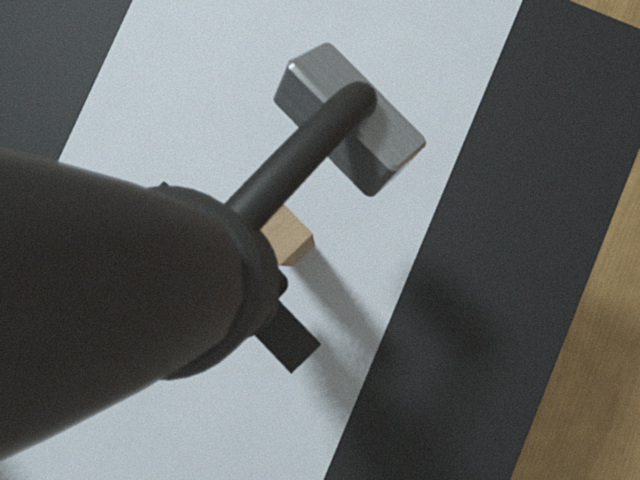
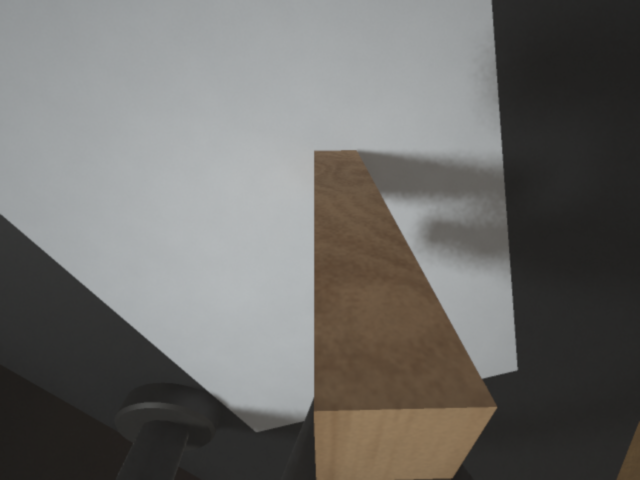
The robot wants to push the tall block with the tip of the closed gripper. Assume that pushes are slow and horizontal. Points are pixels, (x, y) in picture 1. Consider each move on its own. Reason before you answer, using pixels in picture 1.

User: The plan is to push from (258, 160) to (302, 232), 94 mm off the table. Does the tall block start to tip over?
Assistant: Center of mass: (288, 240)
The push is 94 mm up, and the edge of the base is 14 mm past the center of mass.
Tipping takes table friction over about 0.1, and most tables have more.
Answer: Yes.

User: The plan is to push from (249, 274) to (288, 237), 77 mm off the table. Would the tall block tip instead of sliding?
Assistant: Center of mass: (288, 240)
The push is 77 mm up, and the edge of the base is 11 mm past the center of mass.
Tipping takes table friction over about 0.1, and most tables have more.
Answer: Yes.
